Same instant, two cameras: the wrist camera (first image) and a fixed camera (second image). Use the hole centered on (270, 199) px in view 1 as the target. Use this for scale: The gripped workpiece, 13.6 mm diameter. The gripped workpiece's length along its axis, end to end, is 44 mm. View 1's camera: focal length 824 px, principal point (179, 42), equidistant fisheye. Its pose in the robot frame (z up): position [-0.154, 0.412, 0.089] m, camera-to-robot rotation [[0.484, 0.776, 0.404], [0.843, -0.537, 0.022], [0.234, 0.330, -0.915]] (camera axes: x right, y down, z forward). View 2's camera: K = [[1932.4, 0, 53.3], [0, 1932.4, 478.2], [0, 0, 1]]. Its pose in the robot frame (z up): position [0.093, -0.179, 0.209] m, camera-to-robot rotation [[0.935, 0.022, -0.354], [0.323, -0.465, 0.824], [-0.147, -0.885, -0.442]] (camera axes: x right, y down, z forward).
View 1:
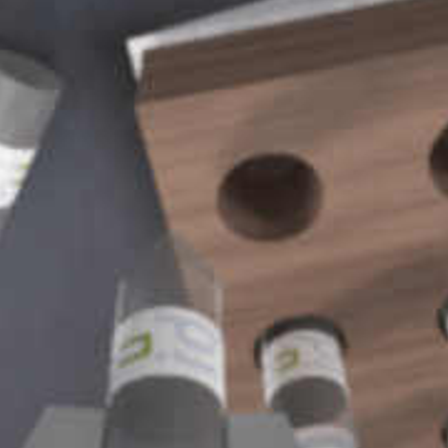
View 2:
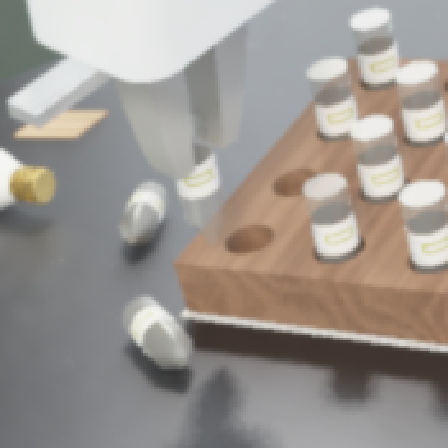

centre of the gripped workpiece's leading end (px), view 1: (171, 239)
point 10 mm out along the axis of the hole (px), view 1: (276, 237)
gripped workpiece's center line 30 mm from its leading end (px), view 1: (166, 393)
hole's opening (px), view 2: (249, 239)
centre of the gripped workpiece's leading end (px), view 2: (213, 241)
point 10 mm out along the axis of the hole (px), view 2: (242, 214)
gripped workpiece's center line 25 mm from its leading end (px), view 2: (196, 177)
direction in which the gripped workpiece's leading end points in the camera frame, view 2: [0.26, 0.74, 0.62]
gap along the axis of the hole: 0.97 cm
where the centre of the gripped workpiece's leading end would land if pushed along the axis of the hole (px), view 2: (220, 265)
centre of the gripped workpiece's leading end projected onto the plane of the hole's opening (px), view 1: (172, 202)
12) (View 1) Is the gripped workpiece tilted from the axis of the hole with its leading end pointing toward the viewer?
yes
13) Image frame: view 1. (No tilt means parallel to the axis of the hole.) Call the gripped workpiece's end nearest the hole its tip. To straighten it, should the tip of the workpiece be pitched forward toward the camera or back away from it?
The tip should be pitched back away from the camera.
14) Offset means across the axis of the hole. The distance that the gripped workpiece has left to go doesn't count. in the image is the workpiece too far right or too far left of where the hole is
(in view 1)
too far left
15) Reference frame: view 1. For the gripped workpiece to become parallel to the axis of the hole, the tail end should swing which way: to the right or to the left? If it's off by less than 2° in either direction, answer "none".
none
